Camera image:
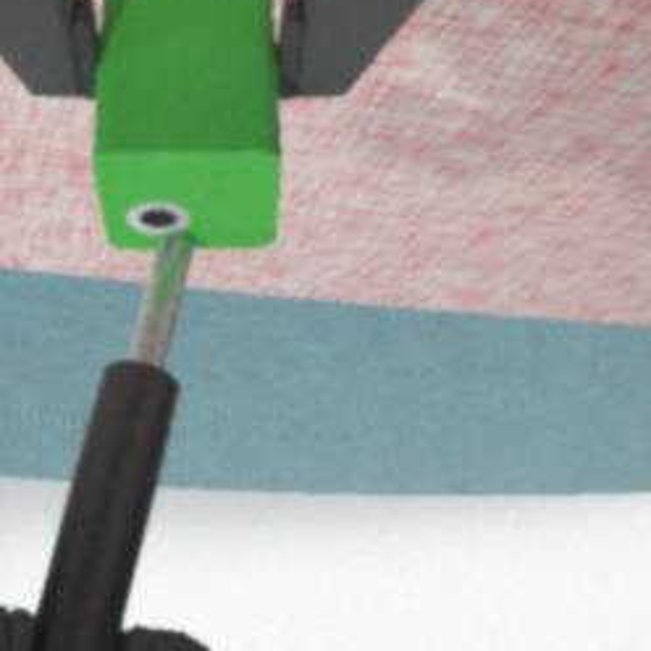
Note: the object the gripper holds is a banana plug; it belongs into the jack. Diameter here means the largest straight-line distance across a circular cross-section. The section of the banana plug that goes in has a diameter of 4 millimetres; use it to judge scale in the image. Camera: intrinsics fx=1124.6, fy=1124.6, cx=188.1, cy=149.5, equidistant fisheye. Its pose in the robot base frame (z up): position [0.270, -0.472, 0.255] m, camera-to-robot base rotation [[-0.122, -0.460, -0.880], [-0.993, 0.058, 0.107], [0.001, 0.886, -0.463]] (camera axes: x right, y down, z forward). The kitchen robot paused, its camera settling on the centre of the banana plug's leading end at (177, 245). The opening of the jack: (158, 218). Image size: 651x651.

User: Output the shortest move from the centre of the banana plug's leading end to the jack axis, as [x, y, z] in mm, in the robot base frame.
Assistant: [4.1, 1.5, -0.4]

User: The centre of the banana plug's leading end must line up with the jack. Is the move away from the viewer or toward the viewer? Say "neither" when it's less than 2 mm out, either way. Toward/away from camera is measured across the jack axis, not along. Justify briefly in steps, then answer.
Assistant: Tip at (177, 245), jack at (158, 218)
Gap along the axis ≈ 1.2 mm
Pushed straight in, it lands at (177, 235)
Its miss has a component of 17.3 px away from the viewer
Scale that way ≈ 4.51 px/mm
Offset = 17.3 / 4.51 = 3.8 mm
=> toward

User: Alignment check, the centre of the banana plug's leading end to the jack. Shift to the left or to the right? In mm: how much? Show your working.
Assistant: Tip at (177, 245), jack at (158, 218)
Gap along the axis ≈ 1.2 mm
Pushed straight in, it lands at (177, 235)
Its miss has a component of 19.0 px to the right
Scale that way ≈ 9.2 px/mm
Offset = 19.0 / 9.2 = 2.1 mm
=> left, 2.1 mm

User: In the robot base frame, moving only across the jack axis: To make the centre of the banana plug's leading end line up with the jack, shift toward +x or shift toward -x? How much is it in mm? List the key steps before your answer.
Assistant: Move to the right ≈ -2.1 mm, along [-0.14, -0.99, 0.01]
Move away from the viewer ≈ -3.8 mm, along [-0.98, 0.14, 0.10]
x: -2.1 × -0.14 + -3.8 × -0.98 = 4.0 mm
=> +x, 4.0 mm

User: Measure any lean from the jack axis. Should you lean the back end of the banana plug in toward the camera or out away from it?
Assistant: away

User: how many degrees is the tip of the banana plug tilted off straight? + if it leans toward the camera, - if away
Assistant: -10°

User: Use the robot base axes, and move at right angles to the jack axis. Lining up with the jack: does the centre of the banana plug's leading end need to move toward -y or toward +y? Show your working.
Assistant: Move to the right ≈ -2.1 mm, along [-0.14, -0.99, 0.01]
Move away from the viewer ≈ -3.8 mm, along [-0.98, 0.14, 0.10]
y: -2.1 × -0.99 + -3.8 × 0.14 = 1.5 mm
=> +y

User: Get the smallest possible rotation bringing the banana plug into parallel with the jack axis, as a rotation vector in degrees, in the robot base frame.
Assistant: [10, -11, -1]

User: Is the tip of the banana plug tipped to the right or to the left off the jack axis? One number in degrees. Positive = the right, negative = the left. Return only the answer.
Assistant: +11
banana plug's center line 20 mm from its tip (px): (136, 399)
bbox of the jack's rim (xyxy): [138, 208, 178, 227]
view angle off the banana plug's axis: 53°
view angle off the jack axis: 60°
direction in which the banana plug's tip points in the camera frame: [0.19, -0.71, 0.67]
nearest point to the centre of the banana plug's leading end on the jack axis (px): (158, 227)
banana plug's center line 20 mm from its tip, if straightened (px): (175, 417)
